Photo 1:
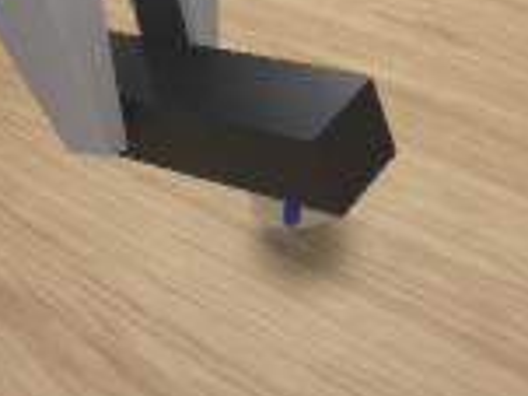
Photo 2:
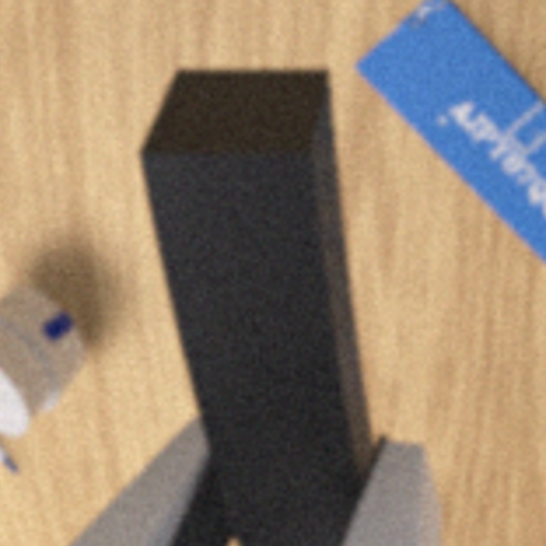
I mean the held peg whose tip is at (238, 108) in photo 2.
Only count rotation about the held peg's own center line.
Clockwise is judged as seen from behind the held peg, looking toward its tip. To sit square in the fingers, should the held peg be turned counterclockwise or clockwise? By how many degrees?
14° counterclockwise
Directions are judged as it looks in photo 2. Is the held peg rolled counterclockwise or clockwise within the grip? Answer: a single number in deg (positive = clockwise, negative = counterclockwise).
-14
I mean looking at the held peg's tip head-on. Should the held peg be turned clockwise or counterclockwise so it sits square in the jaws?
Clockwise
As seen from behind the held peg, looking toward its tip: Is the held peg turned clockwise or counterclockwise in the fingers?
Clockwise
